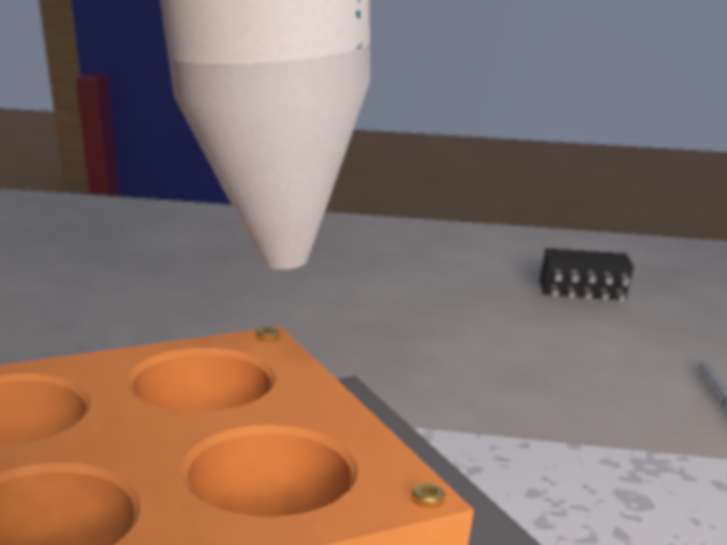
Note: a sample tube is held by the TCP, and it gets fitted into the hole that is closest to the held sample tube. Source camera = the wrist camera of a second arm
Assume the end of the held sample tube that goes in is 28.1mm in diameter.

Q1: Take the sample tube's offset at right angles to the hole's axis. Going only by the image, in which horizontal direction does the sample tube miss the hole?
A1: Rightward
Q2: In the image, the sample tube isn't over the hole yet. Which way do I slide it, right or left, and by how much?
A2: Left, 2.5 mm
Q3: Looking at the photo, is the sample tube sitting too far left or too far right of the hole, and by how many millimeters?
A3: Too far right, 2.5 mm
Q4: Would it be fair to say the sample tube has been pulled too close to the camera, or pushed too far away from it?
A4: pushed
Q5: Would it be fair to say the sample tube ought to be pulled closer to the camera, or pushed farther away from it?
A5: pulled
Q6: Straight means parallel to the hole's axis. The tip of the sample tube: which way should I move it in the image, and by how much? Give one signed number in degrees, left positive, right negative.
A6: 5°
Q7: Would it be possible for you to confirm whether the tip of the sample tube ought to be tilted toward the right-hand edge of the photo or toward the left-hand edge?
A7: It ought to be tilted toward the left-hand edge.
